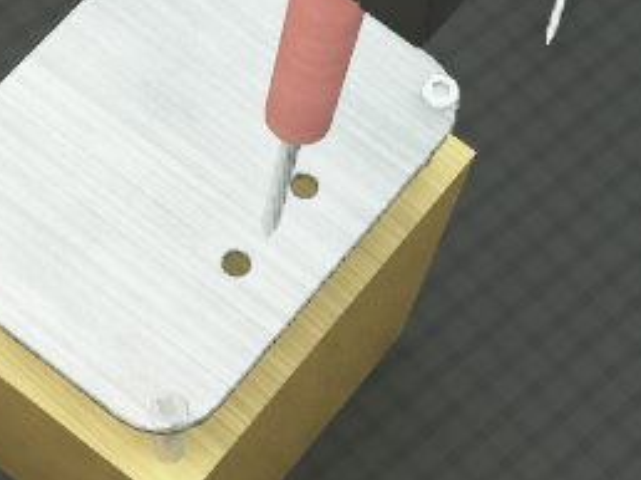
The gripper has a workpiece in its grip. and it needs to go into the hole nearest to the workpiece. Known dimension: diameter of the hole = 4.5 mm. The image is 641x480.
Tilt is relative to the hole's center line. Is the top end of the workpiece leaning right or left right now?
Right
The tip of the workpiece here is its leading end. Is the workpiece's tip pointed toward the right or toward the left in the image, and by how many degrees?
Toward the left, 4°
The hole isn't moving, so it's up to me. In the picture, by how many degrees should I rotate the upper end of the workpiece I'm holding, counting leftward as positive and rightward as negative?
4°
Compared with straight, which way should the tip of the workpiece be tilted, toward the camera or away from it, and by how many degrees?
Away from the camera, 4°
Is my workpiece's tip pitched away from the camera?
No.
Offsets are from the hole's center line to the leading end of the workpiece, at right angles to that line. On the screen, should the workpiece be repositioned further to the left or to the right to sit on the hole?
It should be repositioned further to the left.
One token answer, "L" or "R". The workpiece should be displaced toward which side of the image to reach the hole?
L
